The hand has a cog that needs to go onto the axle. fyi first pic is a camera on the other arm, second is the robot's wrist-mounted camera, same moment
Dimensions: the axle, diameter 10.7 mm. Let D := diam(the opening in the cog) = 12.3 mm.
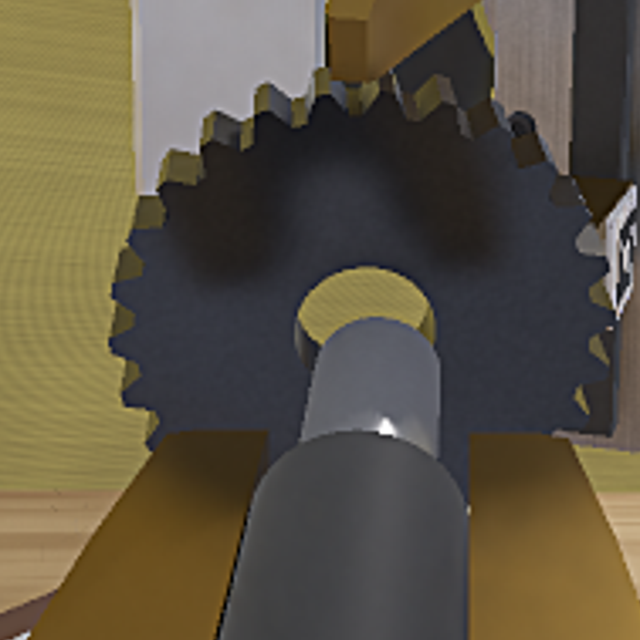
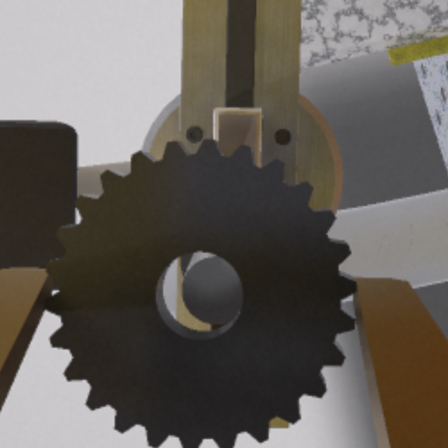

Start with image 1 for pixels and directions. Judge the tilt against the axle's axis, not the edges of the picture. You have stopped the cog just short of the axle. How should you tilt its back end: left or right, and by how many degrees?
Right, 5.8°
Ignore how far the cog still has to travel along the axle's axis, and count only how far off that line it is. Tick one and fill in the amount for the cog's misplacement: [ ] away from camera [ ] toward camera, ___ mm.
Toward camera, 1.4 mm
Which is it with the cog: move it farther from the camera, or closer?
Move it farther from the camera, 1.4 mm.
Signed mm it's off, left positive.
1.6 mm
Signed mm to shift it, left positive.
-1.6 mm
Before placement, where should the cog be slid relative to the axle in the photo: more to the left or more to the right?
It should be slid more to the right.
